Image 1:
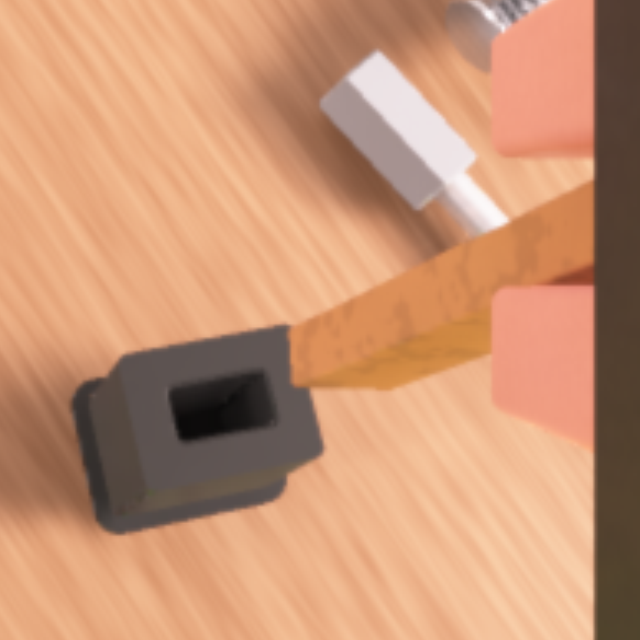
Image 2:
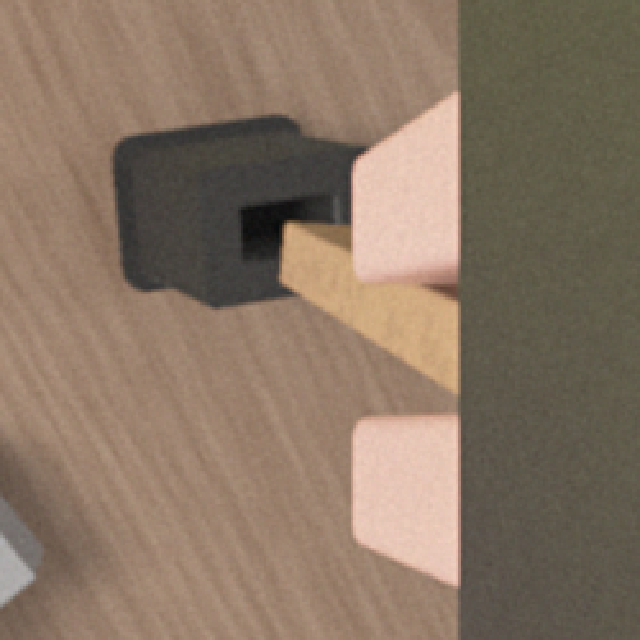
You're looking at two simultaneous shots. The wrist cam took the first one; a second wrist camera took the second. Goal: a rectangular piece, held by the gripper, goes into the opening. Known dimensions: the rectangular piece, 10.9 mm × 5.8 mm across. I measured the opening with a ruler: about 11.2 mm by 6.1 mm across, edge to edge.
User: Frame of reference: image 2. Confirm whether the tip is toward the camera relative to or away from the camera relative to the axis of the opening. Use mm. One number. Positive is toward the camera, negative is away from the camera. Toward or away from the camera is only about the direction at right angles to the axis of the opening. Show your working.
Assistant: Image 2: tip at x=339, y=256, opening at x=289, y=227
Image 1: tip at x=342, y=358, opening at x=222, y=405
Let g be the gap along the axis, d the offset away from image 2's camera, and s the offset downward in image 2
s ≈ 1.2 mm
In image 2 it looks 5.3 mm out along the axis: 0.42 g + 0.91 d - 0.01 s = 5.3
In image 1 it looks 11.7 mm out along the axis: 0.29 g - 0.58 d + 0.76 s = 11.7
Solving: g = 25.4 mm, d = -5.9 mm
Final answer: 5.9
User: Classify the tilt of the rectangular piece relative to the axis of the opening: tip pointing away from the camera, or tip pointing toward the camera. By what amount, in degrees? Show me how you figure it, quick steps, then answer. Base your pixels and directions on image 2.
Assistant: Tip at x=339, y=256
30 mm back along its center line: x=436, y=303
If it were straight, that would be at x=505, y=311
The difference has a component of 62.9 px toward the camera
At about 11.38 px/mm, that's 62.9 / 11.38 = 5.5 mm
Its rear end leans asin(5.5 / 30) = 11° that way, so its tip points away from the camera
Final answer: 11° away
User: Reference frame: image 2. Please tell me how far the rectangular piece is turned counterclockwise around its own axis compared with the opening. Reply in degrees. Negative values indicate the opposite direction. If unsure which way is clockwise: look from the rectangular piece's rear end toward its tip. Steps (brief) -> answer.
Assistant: Across its tip, its midline runs from x=336, y=286 to x=342, y=225
Matched to the opening, that would run from x=341, y=286 to x=337, y=225
So it's rolled about 10° clockwise
Final answer: -10
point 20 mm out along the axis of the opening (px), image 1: x=266, y=368
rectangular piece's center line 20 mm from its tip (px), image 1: x=453, y=311
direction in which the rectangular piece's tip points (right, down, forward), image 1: [-0.36, 0.23, 0.90]
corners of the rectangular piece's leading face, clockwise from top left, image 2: x=285, y=222, x=399, y=228, x=392, y=289, x=280, y=284
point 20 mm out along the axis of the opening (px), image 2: x=370, y=253
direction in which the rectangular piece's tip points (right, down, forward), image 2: [-0.05, -0.23, 0.97]
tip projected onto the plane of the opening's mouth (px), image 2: x=239, y=223
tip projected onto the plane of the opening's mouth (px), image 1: x=274, y=408
